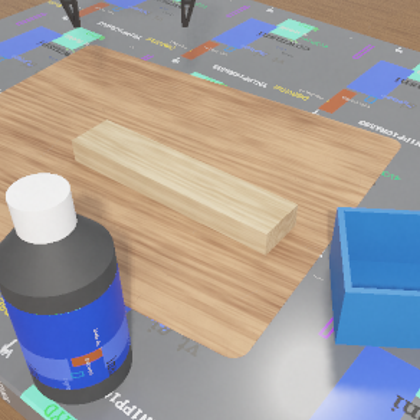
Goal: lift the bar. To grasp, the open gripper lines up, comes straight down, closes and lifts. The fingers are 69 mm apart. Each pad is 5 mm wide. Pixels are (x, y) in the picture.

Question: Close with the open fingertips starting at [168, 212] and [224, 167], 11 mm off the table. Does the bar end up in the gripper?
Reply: Yes
